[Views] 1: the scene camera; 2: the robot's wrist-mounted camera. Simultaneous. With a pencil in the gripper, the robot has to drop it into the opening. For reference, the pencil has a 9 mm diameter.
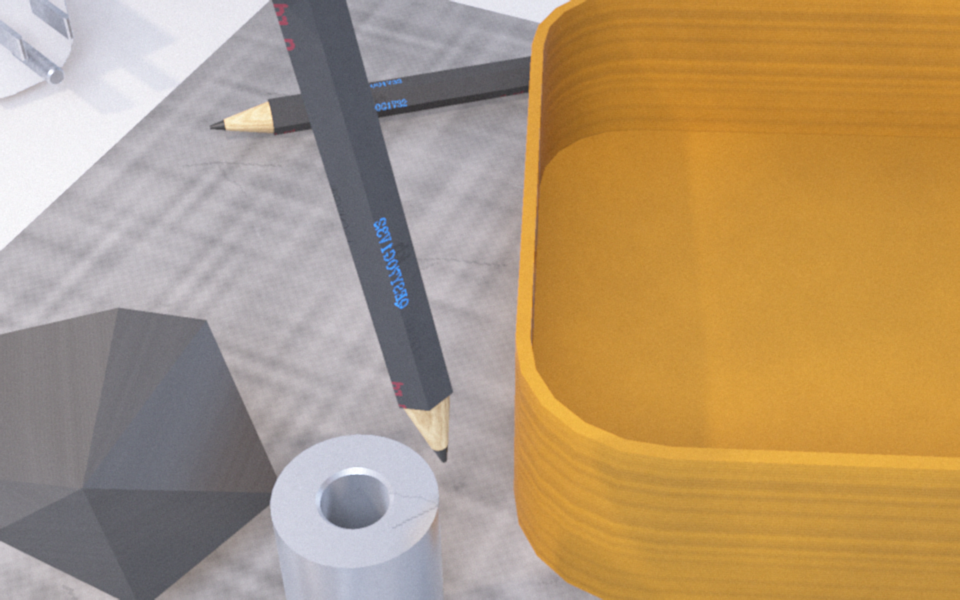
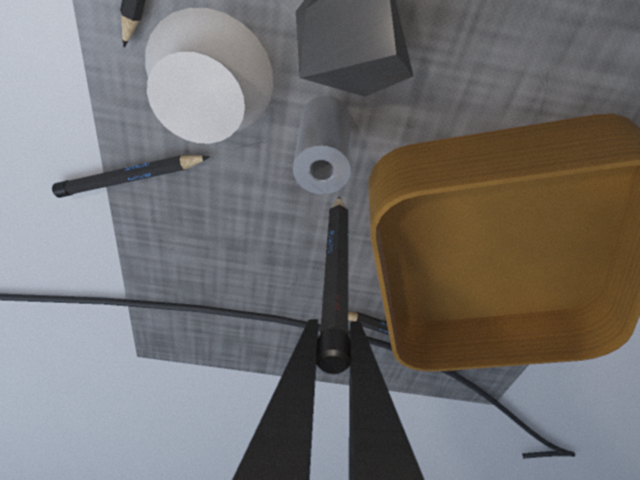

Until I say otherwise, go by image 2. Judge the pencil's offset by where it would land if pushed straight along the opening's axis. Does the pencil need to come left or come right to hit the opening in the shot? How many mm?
Left, 8.1 mm

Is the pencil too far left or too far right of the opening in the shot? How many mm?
Right, 8.1 mm

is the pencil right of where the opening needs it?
yes

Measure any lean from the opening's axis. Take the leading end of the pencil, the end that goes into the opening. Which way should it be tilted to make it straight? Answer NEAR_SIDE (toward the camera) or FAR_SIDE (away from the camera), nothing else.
NEAR_SIDE

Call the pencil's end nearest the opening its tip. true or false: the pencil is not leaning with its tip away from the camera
false

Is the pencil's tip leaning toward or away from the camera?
It's leaning away from the camera.

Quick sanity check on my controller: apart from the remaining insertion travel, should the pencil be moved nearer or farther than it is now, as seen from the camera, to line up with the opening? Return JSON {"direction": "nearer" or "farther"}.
{"direction": "nearer"}
